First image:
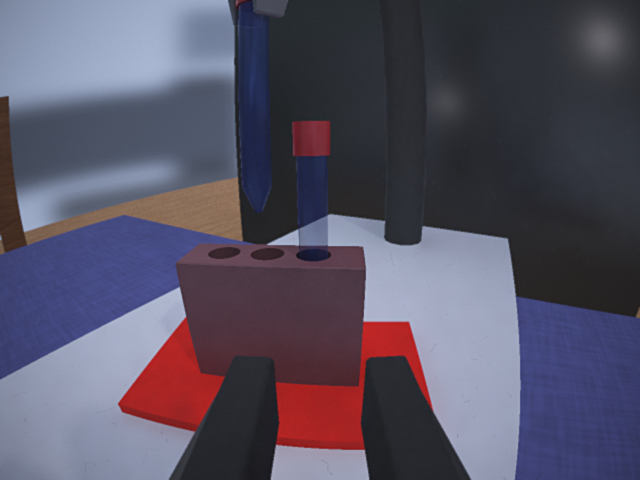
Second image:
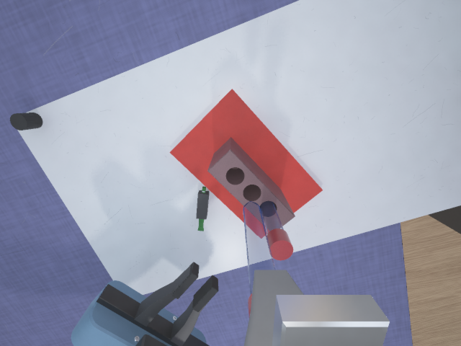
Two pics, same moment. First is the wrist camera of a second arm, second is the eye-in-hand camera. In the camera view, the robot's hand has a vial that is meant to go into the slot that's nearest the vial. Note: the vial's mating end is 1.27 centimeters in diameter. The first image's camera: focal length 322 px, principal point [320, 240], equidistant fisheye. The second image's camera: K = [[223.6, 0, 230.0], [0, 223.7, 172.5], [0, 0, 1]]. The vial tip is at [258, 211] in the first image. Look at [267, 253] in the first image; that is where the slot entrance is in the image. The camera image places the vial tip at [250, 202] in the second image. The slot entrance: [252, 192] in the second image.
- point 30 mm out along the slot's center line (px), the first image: [263, 188]
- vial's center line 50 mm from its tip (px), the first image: [253, 94]
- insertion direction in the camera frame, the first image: [0.01, 0.95, 0.32]
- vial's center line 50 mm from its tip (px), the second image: [256, 241]
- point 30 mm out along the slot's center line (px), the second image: [255, 208]
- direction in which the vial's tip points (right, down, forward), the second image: [0.01, -0.31, 0.95]
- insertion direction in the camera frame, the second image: [0.01, -0.31, 0.95]
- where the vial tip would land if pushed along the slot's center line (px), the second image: [248, 192]
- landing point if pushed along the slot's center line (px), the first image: [261, 255]
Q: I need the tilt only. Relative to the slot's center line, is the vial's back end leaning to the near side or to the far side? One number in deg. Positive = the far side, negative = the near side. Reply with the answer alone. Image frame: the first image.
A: 0
